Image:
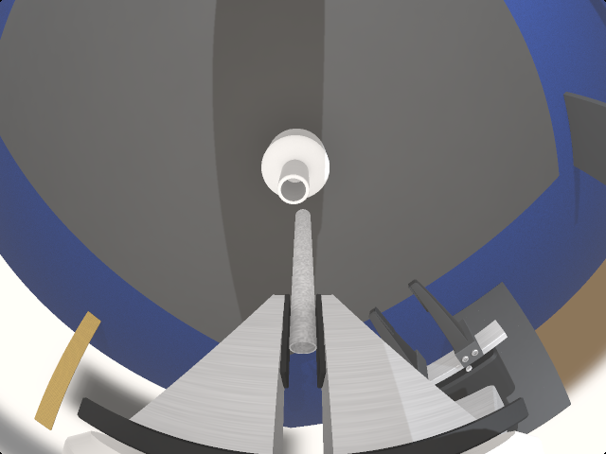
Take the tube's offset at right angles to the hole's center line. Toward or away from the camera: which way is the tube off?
Away from the camera
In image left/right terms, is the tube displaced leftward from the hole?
No
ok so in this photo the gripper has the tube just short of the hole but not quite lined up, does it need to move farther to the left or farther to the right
farther to the left
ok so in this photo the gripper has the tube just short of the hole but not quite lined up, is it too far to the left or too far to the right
too far to the right
